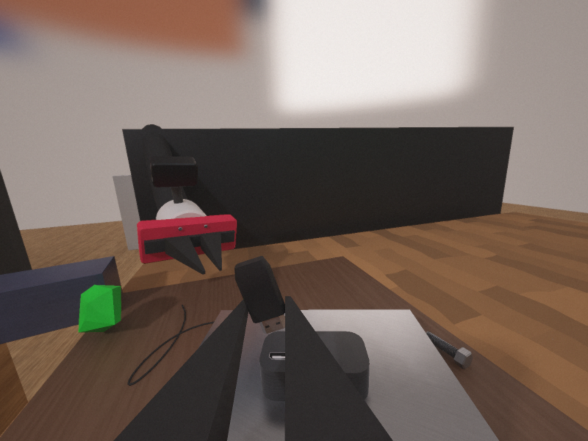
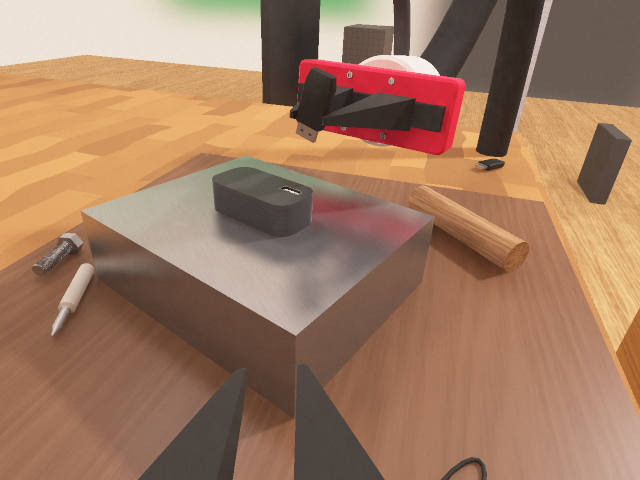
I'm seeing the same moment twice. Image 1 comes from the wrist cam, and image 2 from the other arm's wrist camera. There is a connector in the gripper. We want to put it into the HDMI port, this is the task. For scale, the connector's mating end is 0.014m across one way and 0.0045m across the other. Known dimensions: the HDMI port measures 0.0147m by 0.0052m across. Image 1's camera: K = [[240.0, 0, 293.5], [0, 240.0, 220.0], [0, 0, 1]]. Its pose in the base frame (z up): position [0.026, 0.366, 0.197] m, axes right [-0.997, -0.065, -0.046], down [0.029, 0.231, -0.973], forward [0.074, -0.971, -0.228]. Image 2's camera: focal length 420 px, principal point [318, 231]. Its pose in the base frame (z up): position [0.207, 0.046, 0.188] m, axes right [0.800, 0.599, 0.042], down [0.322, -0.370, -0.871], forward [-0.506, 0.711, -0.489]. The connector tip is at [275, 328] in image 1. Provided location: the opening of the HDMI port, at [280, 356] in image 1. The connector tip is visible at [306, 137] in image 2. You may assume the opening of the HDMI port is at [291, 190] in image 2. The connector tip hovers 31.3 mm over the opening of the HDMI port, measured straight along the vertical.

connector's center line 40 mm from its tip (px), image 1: [249, 264]
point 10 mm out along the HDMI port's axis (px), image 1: [279, 342]
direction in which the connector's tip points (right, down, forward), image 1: [0.32, 0.93, 0.21]
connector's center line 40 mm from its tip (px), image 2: [323, 75]
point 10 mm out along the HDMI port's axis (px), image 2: [291, 175]
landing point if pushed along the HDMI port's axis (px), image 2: [304, 183]
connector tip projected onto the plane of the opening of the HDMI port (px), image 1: [278, 375]

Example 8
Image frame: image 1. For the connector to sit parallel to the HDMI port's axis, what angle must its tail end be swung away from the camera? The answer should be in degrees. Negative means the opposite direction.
-2

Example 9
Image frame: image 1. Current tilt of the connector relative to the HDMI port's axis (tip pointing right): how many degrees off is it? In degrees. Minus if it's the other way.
16

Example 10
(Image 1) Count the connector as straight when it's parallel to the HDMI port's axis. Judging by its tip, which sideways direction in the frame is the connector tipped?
Right

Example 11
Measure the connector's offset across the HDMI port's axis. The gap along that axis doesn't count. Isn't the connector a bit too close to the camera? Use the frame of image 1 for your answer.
Yes

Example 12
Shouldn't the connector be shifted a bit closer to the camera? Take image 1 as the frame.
No

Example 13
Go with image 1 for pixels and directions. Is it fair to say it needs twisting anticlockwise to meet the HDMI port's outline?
No
